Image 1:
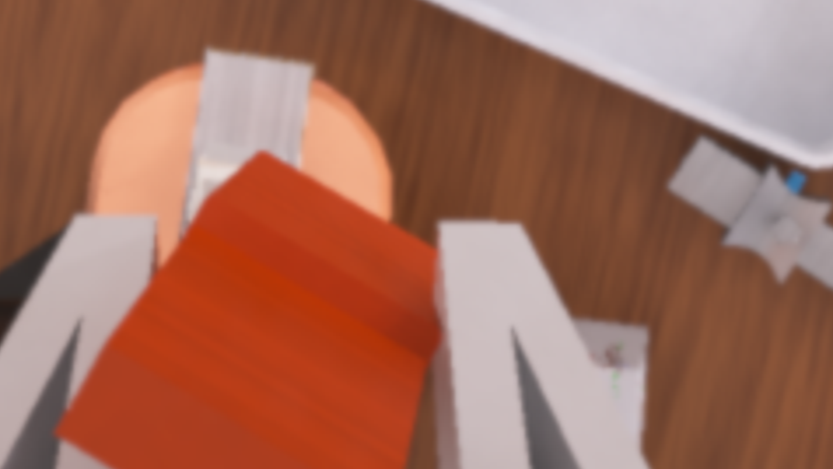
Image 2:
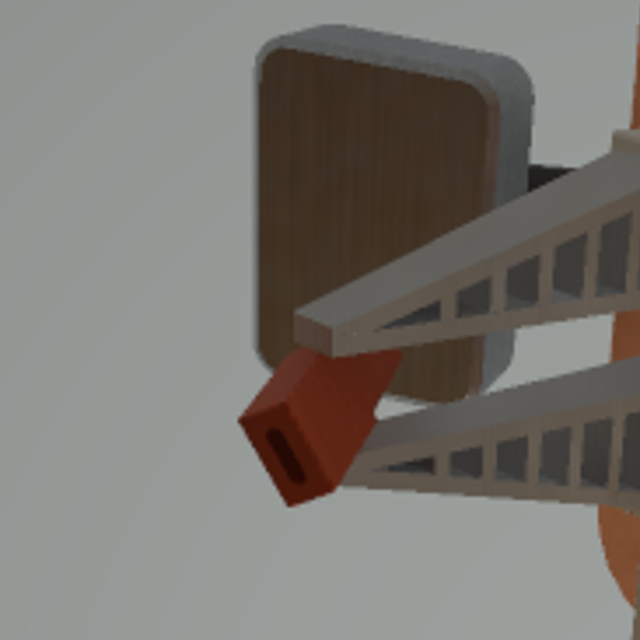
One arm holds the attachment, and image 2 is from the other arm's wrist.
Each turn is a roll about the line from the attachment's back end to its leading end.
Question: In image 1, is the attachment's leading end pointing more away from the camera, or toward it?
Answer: Away

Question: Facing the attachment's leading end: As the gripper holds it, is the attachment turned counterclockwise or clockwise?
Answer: Counterclockwise

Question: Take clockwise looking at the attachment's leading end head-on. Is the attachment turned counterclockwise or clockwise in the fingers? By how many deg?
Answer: 28.2° counterclockwise

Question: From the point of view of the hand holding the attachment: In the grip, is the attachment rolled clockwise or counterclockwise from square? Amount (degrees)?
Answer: 28.2° clockwise

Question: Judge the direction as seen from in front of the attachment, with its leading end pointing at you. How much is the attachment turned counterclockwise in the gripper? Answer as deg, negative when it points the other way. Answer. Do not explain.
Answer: 28.2
